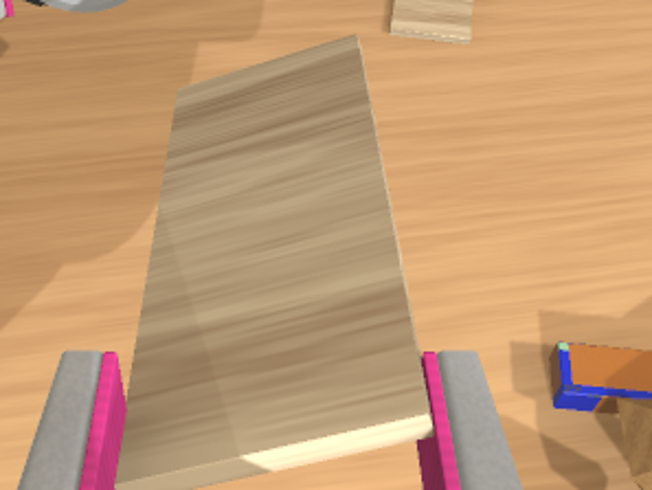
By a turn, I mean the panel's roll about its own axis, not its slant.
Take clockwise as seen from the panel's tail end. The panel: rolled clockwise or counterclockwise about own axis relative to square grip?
Counterclockwise
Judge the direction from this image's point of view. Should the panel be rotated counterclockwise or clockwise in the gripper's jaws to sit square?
Clockwise
